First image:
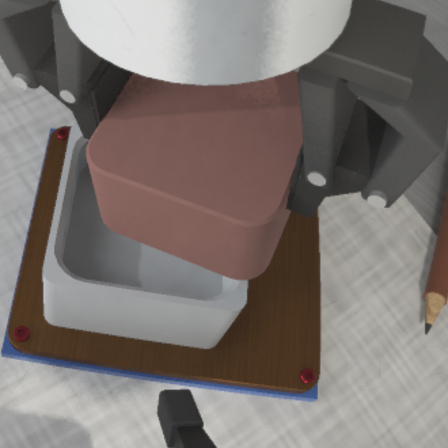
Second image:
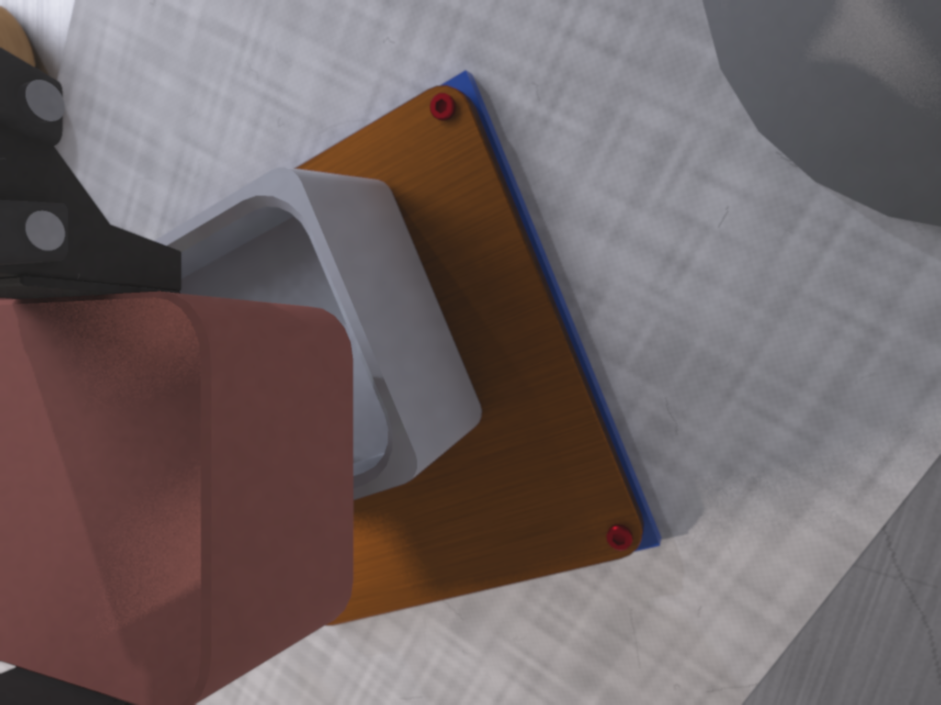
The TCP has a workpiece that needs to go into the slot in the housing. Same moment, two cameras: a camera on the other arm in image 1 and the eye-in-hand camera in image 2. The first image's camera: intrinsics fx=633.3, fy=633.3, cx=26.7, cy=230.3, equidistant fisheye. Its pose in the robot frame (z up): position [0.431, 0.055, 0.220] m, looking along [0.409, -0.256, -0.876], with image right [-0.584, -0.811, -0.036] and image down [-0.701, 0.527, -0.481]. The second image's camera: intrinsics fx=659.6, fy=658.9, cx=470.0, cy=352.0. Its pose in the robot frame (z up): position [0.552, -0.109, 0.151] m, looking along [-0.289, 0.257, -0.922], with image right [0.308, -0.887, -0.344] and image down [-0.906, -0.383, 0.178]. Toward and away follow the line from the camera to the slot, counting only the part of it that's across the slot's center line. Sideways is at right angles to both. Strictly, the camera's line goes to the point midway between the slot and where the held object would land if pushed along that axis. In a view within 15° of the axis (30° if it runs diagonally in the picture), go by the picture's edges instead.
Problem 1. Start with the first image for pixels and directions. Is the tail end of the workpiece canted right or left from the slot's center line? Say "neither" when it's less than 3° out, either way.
Left

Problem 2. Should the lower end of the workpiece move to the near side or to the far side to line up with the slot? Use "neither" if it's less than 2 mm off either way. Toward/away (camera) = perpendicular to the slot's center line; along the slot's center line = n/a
Near side

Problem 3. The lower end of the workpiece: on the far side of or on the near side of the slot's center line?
Far side

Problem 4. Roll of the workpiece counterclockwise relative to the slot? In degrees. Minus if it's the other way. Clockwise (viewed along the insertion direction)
-20
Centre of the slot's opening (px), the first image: (154, 208)
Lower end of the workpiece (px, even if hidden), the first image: (207, 184)
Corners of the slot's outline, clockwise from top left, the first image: (82, 129), (238, 153), (234, 298), (55, 271)
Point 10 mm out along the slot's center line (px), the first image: (159, 191)
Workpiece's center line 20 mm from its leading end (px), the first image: (208, 145)
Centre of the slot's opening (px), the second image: (234, 375)
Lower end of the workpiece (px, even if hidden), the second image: (232, 457)
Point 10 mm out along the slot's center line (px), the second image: (199, 386)
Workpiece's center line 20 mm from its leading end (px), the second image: (136, 476)
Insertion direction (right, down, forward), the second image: [0.34, -0.18, 0.92]
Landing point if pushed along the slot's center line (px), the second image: (275, 436)
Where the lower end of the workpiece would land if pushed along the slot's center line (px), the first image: (199, 206)

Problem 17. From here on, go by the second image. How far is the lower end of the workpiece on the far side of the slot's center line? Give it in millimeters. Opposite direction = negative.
-3.7

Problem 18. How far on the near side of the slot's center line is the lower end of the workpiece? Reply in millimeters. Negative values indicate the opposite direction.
3.7
